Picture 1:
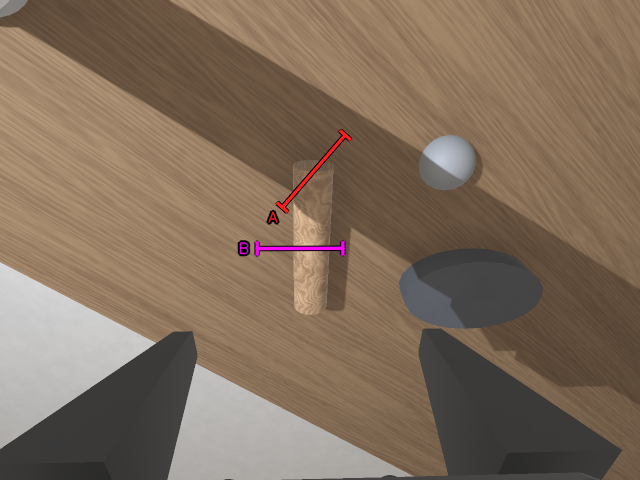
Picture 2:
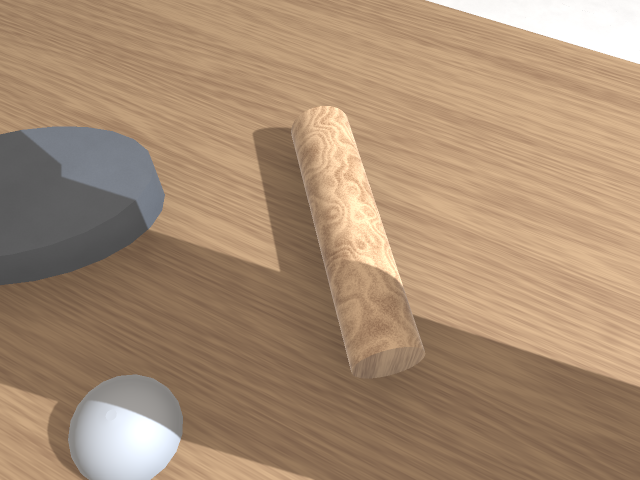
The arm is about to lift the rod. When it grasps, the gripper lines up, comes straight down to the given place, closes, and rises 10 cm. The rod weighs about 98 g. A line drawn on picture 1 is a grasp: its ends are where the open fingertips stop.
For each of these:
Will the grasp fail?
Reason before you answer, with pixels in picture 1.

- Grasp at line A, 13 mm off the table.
Open fingertips: (282, 207) and (345, 135)
Way in: clear.
The fingers overlap it by 23 mm from their tips.
They meet a corner or a slope.
That's too steep for friction to hold.
Answer: Yes.
